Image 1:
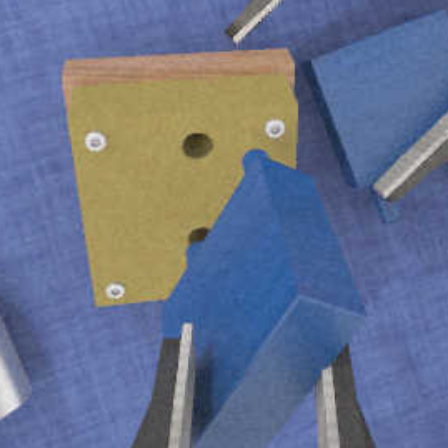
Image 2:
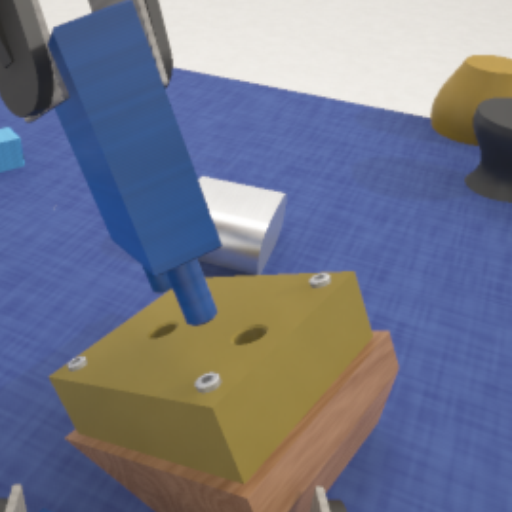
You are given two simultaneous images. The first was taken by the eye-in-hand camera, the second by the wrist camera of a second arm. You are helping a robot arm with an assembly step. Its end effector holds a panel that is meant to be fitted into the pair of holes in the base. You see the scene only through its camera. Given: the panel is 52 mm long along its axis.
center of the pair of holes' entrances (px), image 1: [200, 195]
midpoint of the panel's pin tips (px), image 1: [226, 206]
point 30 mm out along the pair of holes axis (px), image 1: [211, 281]
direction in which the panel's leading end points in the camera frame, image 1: [-0.17, -0.48, 0.86]
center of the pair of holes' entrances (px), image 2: [202, 331]
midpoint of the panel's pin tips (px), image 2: [182, 302]
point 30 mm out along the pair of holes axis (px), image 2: [151, 205]
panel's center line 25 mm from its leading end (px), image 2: [135, 187]
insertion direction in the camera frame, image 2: [0.36, 0.87, 0.34]
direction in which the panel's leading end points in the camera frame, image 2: [0.36, 0.87, 0.34]
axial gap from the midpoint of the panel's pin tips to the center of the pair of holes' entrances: 10.4 mm
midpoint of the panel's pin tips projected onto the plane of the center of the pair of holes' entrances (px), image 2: [200, 345]
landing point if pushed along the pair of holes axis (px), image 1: [221, 180]
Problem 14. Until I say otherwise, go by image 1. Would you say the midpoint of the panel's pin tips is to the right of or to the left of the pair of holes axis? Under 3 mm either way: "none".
right
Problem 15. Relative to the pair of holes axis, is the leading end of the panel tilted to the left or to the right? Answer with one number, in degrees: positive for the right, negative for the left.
0
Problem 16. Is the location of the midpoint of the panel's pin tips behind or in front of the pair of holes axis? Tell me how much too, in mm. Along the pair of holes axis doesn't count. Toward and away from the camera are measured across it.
in front, 3.3 mm
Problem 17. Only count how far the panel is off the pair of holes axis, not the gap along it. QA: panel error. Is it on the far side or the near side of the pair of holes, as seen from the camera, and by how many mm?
Near side, 3.3 mm
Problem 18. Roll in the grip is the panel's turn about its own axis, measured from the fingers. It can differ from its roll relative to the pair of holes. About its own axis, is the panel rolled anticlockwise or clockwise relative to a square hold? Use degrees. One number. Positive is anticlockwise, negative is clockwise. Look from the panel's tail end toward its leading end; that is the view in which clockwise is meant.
-29
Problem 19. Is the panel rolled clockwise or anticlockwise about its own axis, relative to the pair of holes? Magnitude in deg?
clockwise, 29°
